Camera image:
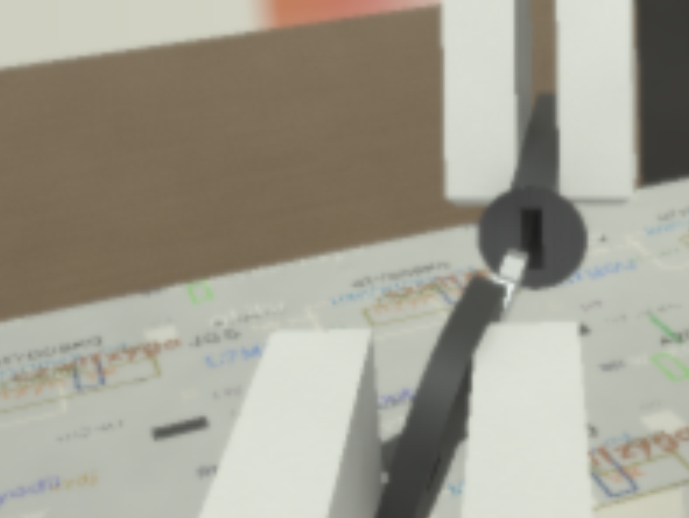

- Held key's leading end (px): (516, 267)
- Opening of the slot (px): (532, 238)
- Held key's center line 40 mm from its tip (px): (422, 453)
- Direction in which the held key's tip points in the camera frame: [0.22, -0.23, 0.95]
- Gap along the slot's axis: 7 mm
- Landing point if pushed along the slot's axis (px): (522, 242)
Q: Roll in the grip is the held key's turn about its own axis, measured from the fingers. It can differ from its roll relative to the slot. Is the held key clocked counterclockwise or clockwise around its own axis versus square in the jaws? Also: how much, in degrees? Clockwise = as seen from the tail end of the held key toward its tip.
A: Clockwise, 19°
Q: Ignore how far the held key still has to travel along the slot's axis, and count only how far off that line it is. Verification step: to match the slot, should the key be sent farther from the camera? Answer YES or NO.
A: NO
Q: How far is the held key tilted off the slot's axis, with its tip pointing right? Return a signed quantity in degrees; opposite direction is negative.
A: 6
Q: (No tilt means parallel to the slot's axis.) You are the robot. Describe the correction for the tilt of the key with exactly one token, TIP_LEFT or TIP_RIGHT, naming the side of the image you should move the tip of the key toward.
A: TIP_LEFT
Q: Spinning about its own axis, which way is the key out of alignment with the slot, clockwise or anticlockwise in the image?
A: It's out clockwise.
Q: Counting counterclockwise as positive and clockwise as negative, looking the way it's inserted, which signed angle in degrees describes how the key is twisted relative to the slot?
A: -19°
